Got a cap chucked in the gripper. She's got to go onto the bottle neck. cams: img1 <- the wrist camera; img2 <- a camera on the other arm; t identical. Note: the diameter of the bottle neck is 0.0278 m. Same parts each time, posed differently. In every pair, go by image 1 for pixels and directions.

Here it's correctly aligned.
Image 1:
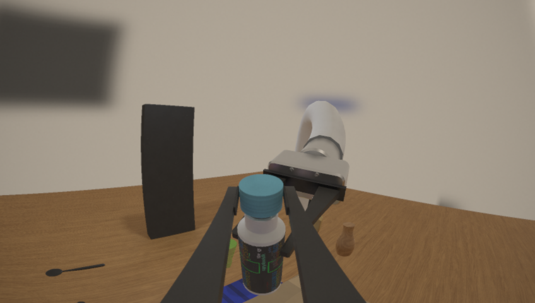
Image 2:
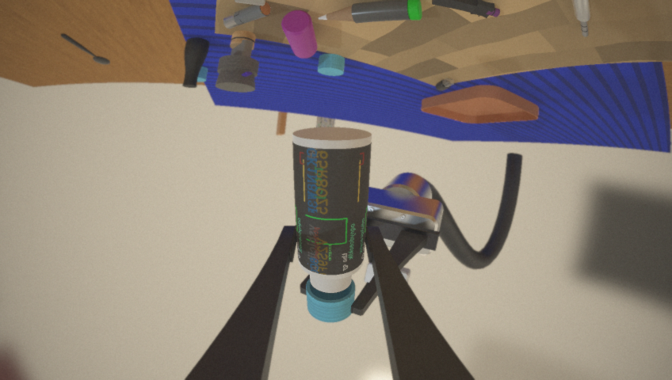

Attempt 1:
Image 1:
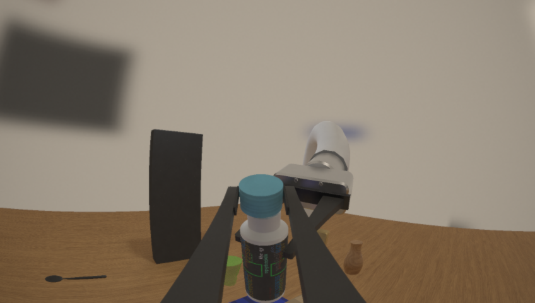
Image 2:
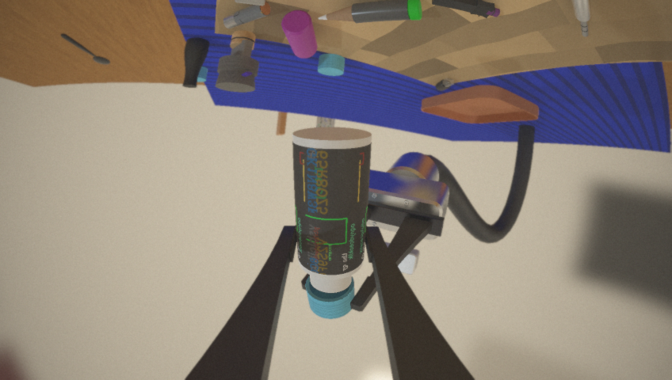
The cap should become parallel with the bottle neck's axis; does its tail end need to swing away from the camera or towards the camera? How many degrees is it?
7.7° away
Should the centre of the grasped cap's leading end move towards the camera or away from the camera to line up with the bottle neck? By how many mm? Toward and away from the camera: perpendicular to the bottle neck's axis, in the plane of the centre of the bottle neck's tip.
2.3 mm away

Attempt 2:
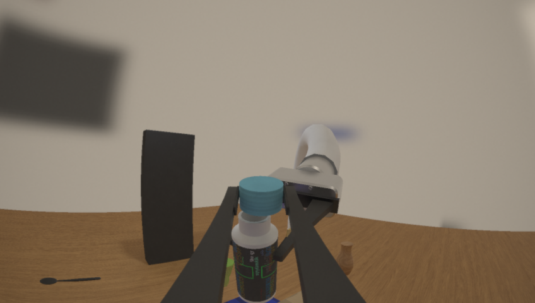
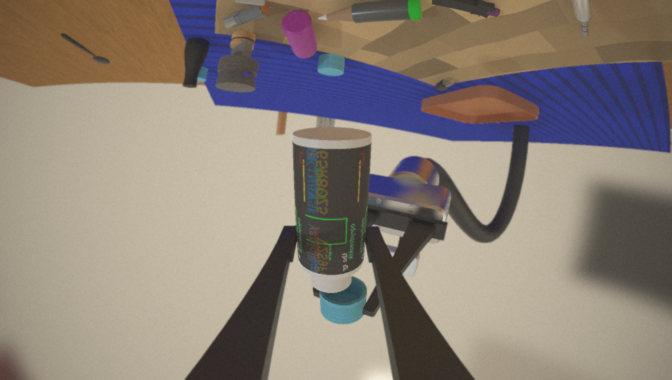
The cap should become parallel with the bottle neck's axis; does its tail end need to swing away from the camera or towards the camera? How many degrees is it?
0.5° towards
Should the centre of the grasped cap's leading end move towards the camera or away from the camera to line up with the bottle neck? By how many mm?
8.5 mm away
